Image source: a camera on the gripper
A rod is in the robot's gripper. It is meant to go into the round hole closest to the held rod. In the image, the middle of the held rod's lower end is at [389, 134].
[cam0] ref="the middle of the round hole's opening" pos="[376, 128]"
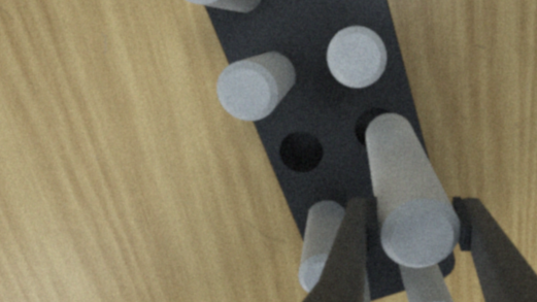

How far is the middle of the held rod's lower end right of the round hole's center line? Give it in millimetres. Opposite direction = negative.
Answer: 3
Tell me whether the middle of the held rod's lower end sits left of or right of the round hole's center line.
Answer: right
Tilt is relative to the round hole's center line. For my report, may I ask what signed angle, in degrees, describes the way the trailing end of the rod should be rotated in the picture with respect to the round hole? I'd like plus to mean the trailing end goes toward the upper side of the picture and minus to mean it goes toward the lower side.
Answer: +4°
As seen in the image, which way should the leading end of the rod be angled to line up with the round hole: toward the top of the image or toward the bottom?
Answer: bottom
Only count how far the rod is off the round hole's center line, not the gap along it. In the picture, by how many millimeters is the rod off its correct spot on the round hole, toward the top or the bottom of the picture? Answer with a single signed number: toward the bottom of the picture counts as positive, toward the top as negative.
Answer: -3 mm
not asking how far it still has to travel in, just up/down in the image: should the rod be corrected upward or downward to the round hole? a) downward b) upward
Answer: a
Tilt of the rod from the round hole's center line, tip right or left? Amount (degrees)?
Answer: 1° right
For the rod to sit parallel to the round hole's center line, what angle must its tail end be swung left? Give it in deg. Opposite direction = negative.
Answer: -1
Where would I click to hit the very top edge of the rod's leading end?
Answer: [389, 117]
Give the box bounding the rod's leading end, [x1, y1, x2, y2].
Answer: [370, 117, 406, 151]
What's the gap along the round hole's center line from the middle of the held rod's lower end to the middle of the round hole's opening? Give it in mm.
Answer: Hard to tell when looking along the axis: about 13 to 31 mm. A side view would help.
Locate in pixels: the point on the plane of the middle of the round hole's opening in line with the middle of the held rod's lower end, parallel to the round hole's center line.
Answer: [382, 120]
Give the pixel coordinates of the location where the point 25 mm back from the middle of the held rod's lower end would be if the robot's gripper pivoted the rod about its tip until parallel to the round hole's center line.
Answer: [398, 154]
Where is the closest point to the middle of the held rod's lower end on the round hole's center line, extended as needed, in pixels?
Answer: [381, 144]
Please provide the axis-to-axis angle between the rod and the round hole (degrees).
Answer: 4
